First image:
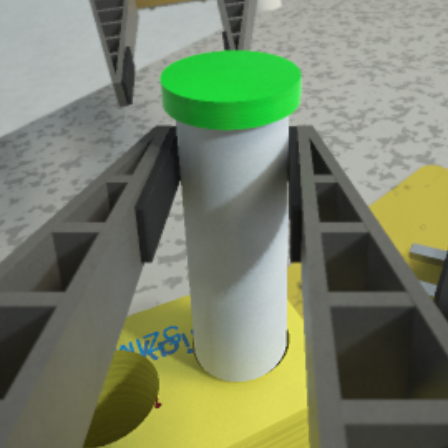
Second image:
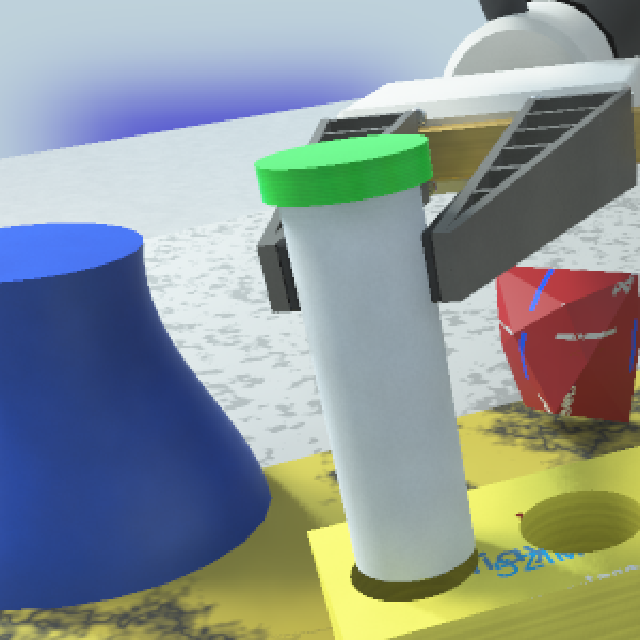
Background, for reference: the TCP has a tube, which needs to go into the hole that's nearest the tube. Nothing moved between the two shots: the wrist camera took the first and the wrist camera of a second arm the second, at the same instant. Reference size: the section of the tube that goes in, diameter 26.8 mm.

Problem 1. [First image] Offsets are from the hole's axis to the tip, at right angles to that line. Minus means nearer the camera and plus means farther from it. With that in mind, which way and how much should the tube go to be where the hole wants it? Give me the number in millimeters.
+2 mm
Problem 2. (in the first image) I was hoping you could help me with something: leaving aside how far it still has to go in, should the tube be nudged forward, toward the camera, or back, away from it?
back
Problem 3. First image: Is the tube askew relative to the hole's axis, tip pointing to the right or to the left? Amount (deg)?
0°
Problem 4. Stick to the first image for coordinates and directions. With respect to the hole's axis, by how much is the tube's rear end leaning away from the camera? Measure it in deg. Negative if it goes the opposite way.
-3
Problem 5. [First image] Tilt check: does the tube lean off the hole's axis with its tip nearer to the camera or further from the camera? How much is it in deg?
Further, 3°
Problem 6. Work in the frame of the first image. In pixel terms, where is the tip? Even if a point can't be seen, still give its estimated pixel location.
(240, 342)
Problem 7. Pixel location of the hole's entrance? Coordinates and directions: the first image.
(241, 338)
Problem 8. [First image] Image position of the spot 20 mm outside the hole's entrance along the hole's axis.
(239, 284)
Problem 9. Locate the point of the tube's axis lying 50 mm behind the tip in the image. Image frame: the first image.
(235, 199)
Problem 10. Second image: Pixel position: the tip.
(416, 555)
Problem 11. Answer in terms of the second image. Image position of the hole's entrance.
(414, 565)
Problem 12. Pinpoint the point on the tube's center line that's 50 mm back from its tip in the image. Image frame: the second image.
(375, 336)
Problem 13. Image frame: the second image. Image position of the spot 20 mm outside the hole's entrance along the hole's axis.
(398, 485)
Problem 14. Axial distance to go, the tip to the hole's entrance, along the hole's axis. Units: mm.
1 mm
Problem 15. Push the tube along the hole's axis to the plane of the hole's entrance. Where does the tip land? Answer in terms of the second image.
(417, 559)
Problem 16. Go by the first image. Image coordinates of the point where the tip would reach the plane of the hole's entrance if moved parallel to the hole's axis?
(240, 345)
